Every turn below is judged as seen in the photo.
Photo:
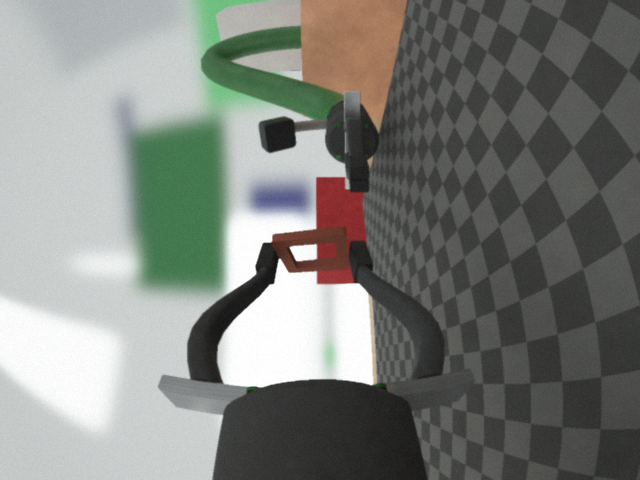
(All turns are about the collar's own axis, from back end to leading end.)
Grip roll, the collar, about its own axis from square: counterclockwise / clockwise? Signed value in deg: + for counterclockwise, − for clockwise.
8.8
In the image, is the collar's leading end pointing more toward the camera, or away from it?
away
